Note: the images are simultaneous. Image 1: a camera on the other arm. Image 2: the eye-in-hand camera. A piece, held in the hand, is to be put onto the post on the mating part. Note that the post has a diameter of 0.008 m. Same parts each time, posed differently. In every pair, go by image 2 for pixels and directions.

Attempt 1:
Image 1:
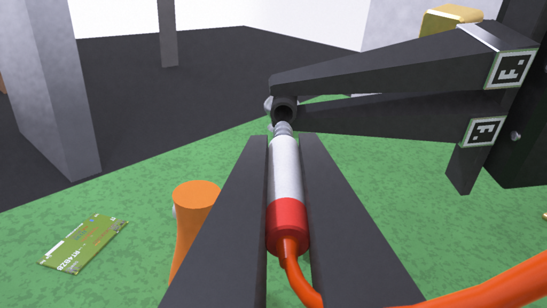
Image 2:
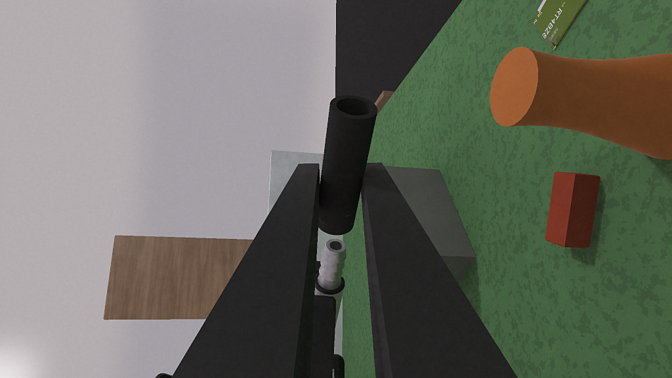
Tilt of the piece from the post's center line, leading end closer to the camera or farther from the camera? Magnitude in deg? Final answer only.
4° farther

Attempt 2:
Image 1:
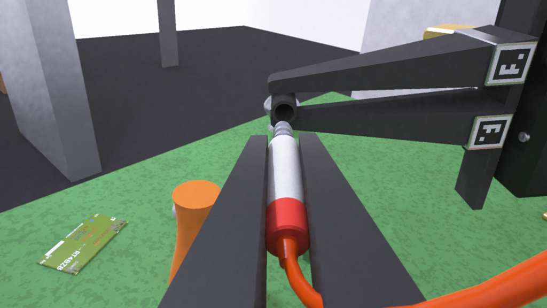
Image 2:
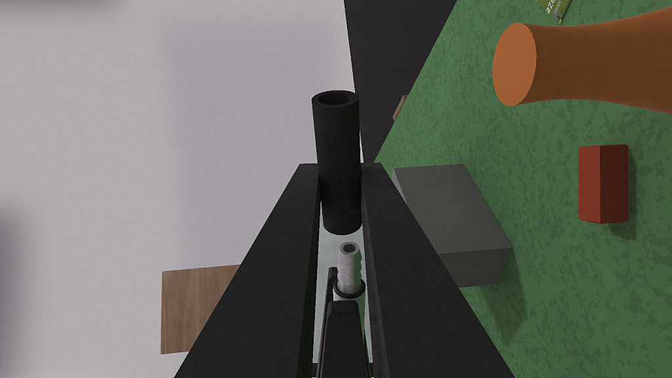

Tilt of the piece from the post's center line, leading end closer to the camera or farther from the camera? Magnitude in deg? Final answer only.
0°

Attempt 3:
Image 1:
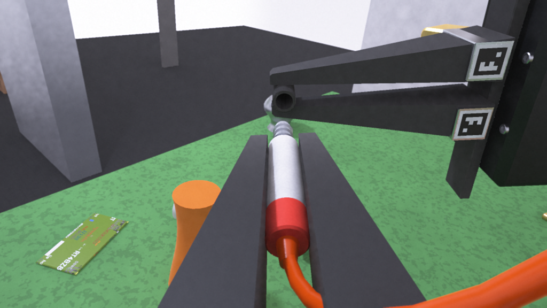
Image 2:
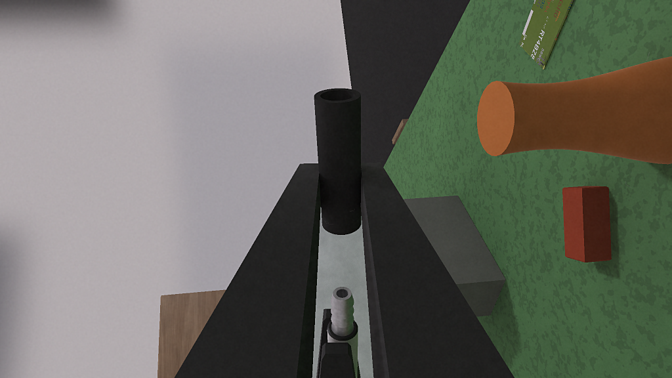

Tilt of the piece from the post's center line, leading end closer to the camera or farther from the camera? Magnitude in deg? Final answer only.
0°

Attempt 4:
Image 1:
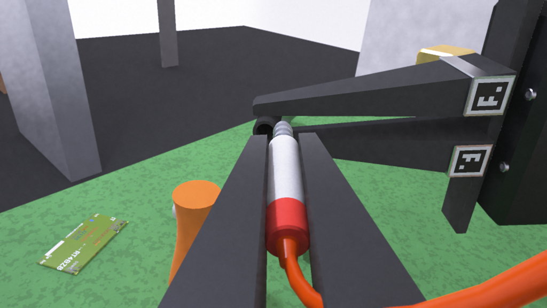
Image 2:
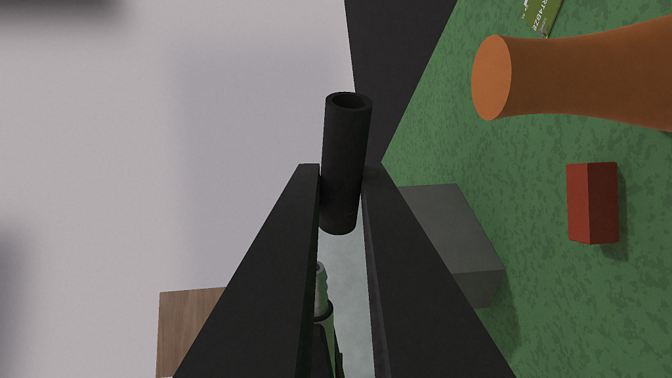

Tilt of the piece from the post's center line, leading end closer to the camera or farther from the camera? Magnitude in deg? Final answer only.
5° farther
